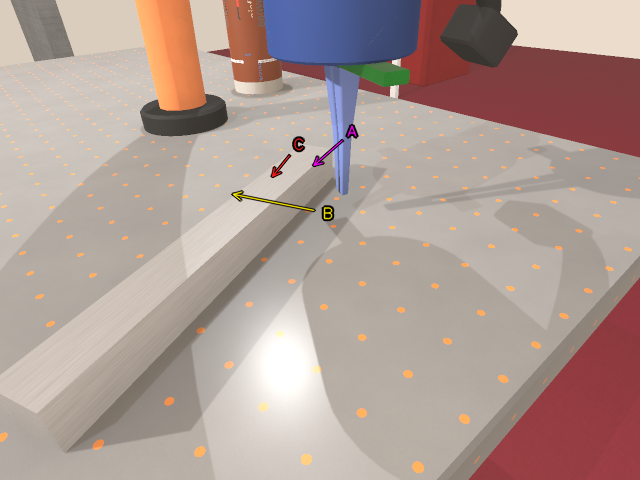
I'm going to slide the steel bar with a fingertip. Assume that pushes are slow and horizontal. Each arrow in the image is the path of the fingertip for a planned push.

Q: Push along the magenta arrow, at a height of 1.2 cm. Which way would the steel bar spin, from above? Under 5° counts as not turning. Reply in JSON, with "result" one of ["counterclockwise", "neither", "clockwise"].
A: {"result": "neither"}
